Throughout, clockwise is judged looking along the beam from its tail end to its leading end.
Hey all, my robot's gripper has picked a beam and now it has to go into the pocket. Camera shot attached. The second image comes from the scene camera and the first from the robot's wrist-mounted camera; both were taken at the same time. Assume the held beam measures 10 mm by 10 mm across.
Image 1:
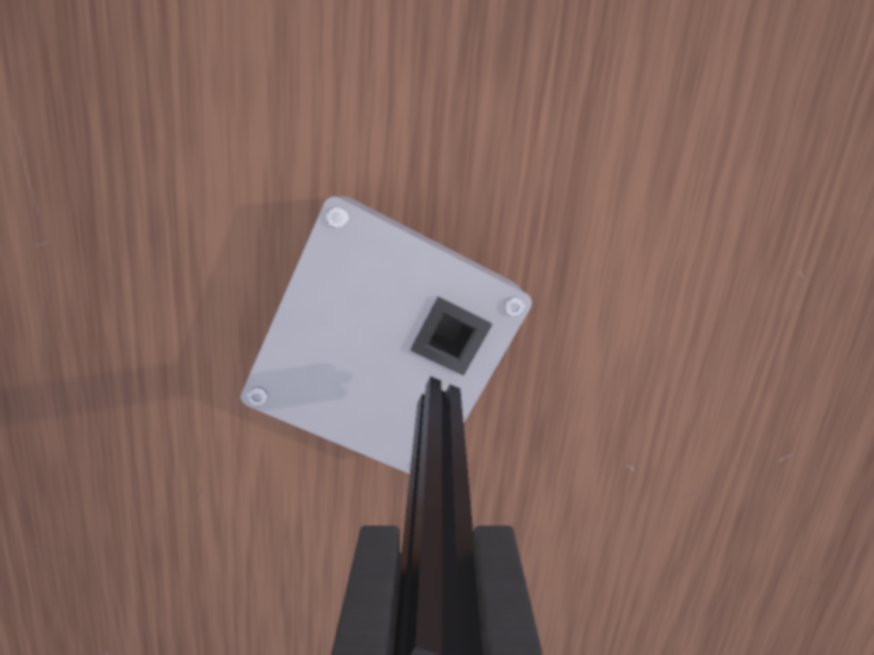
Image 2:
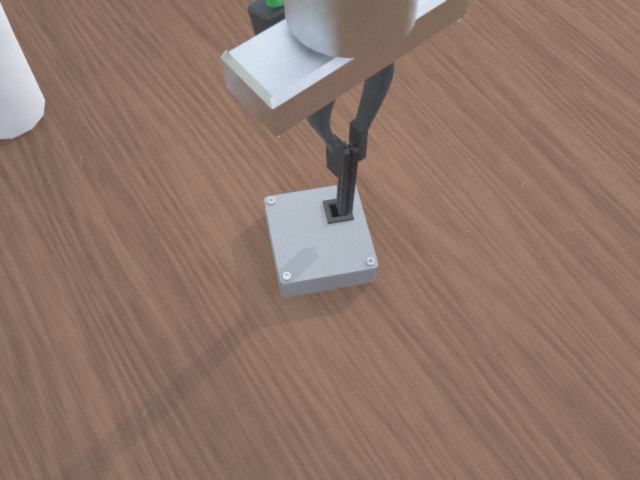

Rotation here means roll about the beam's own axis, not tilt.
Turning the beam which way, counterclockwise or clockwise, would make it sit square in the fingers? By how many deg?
counterclockwise, 24°
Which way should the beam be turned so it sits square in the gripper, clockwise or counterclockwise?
counterclockwise
